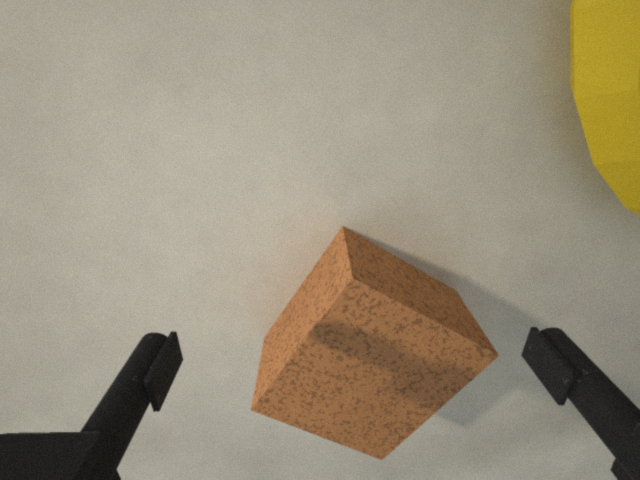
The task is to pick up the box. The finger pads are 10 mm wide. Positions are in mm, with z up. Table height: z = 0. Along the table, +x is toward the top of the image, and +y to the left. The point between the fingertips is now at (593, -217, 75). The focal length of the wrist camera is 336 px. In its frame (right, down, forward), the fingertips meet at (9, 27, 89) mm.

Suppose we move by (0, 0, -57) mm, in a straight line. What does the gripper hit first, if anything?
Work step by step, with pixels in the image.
Path of the gripper's tip: (353, 342) to (339, 245)
Height above the table: 75 mm to 18 mm
Nothing is in the way.
Answer: Nothing

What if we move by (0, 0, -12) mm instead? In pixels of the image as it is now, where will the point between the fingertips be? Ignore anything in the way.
(349, 314)

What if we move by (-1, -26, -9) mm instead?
(437, 324)

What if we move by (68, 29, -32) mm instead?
(243, 59)

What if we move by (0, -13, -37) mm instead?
(379, 270)

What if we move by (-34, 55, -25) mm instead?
(195, 366)

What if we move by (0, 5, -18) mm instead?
(332, 302)

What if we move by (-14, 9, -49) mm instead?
(317, 284)

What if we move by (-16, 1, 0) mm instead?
(349, 384)
